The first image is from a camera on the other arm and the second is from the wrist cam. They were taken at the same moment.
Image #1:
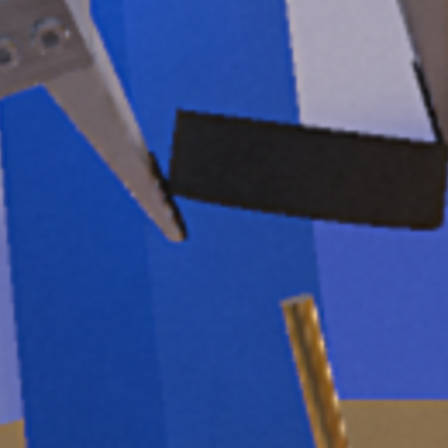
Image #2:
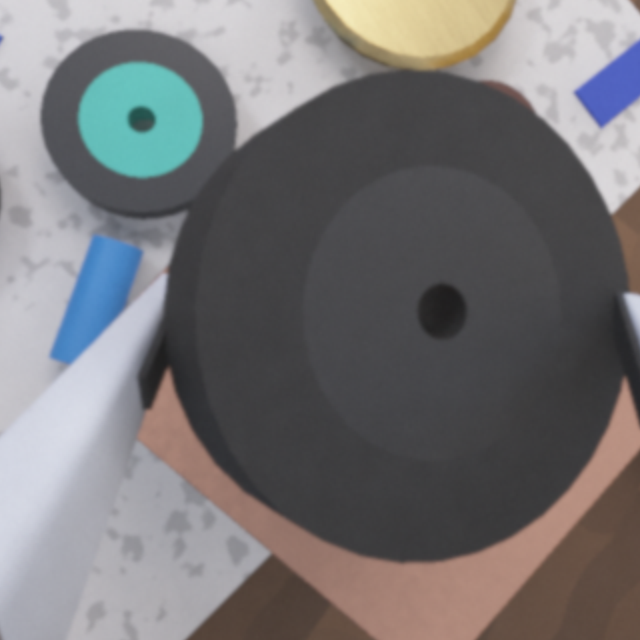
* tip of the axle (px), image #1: (296, 299)
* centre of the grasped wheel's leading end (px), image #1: (302, 210)
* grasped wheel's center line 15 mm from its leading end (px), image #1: (313, 126)
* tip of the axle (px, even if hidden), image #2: (336, 367)
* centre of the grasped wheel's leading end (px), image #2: (380, 313)
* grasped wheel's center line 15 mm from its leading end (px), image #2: (442, 311)
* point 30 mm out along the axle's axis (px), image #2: (342, 413)
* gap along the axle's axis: 13.5 mm
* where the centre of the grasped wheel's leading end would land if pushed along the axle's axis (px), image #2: (373, 304)
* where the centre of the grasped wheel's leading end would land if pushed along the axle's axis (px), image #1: (320, 283)

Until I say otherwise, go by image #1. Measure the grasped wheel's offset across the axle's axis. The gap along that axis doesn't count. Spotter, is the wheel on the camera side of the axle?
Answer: No

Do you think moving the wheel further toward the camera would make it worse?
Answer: No

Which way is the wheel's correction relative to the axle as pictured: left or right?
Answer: Left

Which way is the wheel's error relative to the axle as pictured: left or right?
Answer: Right

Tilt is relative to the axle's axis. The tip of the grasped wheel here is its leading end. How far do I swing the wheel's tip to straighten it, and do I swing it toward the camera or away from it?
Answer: 6°, away from the camera

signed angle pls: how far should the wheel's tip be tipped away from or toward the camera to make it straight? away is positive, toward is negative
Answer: +6°
